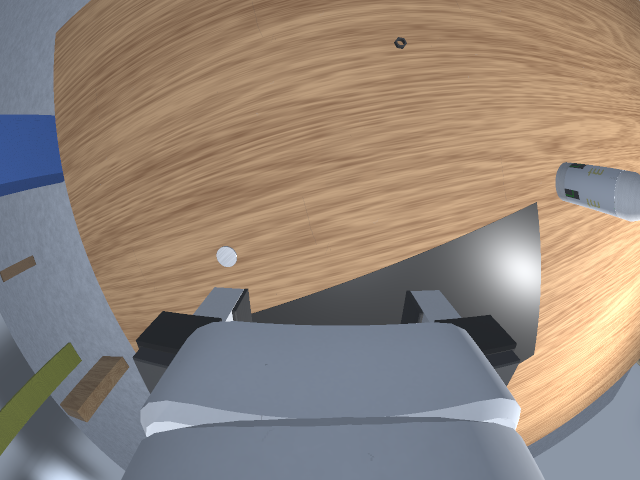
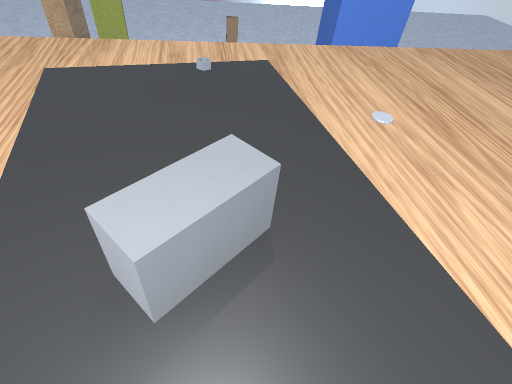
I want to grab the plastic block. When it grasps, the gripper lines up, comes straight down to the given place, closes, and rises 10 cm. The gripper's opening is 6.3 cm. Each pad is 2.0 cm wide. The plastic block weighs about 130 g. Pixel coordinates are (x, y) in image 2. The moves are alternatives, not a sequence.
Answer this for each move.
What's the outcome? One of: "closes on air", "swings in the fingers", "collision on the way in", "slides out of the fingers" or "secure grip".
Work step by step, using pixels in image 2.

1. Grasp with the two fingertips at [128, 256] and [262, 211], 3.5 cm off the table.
Way in: a finger hits the plastic block at [114, 220].
Answer: collision on the way in

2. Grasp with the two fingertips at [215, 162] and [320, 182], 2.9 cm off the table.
Way in: clear.
The fingers overlap it by 2.0 cm from their tips.
They meet a corner or a slope.
That's too steep for friction to hold.
Answer: slides out of the fingers

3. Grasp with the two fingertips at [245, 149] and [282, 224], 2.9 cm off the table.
Way in: clear.
The fingers overlap it by 2.0 cm from their tips.
They meet a corner or a slope.
That's too steep for friction to hold.
Answer: slides out of the fingers

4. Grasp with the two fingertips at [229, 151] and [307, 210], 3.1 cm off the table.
Way in: clear.
The fingers overlap it by 1.9 cm from their tips.
Width at the pads: 3.5 cm
Once gripped, the pads press on it head-on.
Weight: about 130 g
Center of mass: [196, 219], 4.0 cm horizontally from the middle of where it's gripped
The pads can hold that.
Answer: secure grip

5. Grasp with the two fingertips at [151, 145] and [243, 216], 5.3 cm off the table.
Way in: clear.
Between the pads: nothing. They close 0.4 cm short of it.
Answer: closes on air
